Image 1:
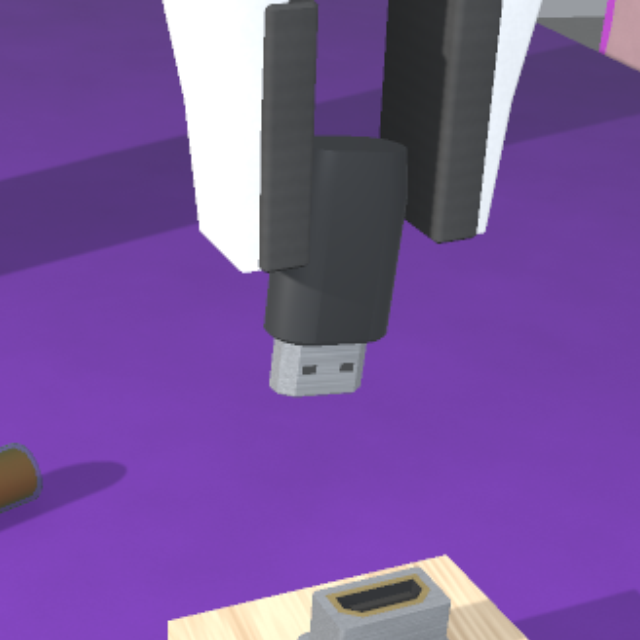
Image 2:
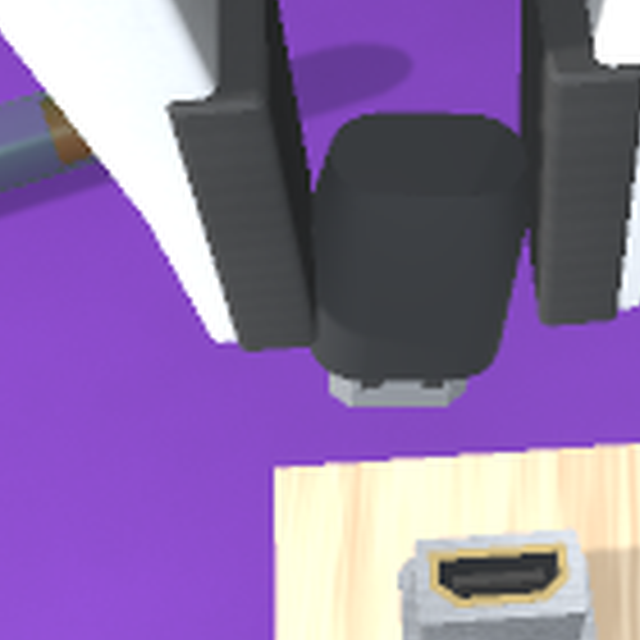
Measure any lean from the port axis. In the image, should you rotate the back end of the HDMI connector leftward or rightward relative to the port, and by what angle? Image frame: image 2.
Leftward, 5°
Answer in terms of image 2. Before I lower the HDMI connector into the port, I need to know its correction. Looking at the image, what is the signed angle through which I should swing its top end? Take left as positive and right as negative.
5°
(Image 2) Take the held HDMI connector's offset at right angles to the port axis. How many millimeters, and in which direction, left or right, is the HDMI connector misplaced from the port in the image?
11.9 mm, left
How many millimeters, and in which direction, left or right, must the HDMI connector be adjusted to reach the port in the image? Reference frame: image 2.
11.9 mm, right
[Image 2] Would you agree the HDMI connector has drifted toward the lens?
No
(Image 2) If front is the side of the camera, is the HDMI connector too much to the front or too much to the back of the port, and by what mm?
Too much to the back, 5.0 mm.
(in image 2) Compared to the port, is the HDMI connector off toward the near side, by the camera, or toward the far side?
Toward the far side, 5.0 mm.
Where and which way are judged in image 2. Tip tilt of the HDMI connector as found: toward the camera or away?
As found, the tip is tilted 4° toward the camera.
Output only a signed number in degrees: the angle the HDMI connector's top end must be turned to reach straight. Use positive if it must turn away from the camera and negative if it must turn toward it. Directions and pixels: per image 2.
-4
